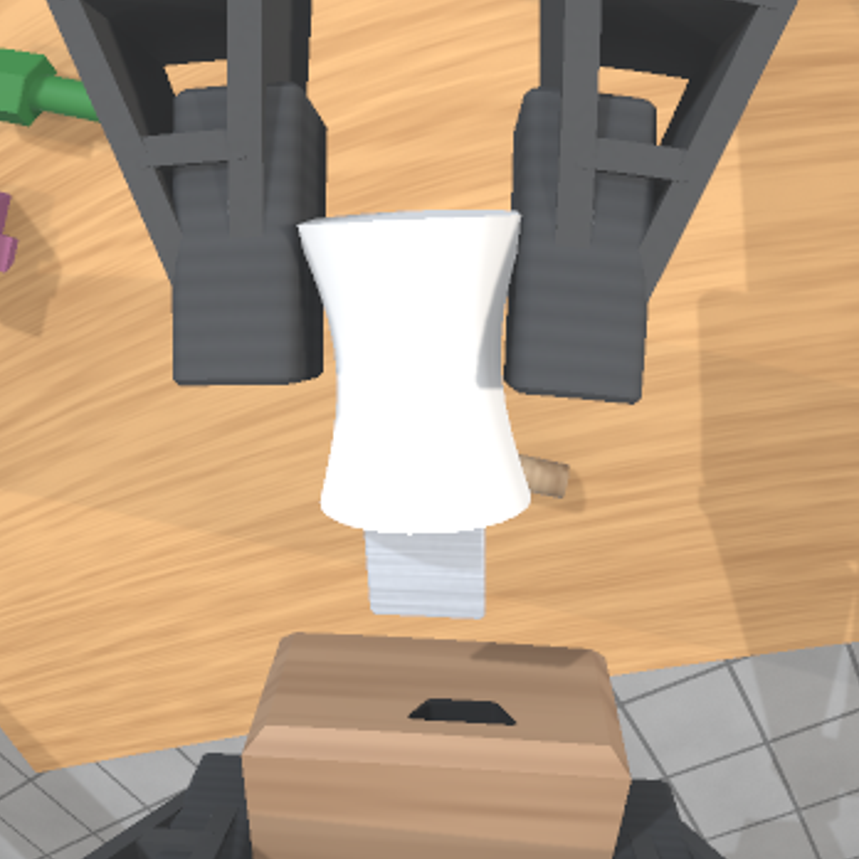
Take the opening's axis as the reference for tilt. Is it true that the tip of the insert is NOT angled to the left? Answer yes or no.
yes

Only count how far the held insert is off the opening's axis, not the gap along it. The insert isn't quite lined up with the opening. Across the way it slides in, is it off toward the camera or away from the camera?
toward

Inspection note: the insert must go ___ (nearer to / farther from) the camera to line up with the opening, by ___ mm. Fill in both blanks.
Farther from, 1.1 mm

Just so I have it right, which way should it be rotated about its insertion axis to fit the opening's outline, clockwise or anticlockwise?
Anticlockwise

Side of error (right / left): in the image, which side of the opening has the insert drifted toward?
Left

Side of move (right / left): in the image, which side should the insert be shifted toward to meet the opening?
Right

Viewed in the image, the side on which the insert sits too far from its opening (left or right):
Left
